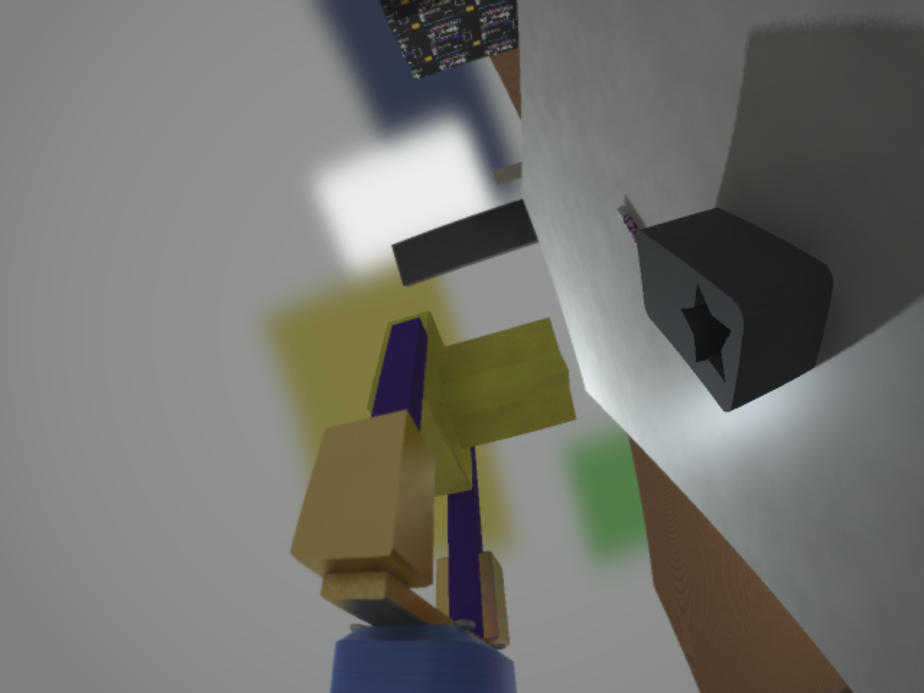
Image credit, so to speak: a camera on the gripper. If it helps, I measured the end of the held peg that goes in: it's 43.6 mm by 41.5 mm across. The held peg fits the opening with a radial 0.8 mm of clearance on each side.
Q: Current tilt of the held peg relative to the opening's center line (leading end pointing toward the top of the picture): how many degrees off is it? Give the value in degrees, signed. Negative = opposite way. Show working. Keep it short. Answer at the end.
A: Leading end at x=561, y=367
50 mm back along its center line: x=449, y=398
If it were straight, that would be at x=451, y=401
The difference has a component of 3.2 px toward the top of the picture
At about 2.28 px/mm, that's 3.2 / 2.28 = 1.4 mm
Its tail end leans asin(1.4 / 50) = 2° that way, so its leading end points toward the bottom of the picture
Answer: -2
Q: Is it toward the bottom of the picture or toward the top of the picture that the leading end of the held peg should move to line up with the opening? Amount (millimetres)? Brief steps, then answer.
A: Leading end at x=561, y=367, opening at x=705, y=333
Gap along the axis ≈ 70.3 mm
Pushed straight in, it lands at x=703, y=318
Its miss has a component of 15.2 px toward the top of the picture
Scale that way ≈ 2.2 px/mm
Offset = 15.2 / 2.2 = 6.9 mm
Answer: 6.9 mm down
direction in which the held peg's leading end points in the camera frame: [0.95, -0.27, -0.14]
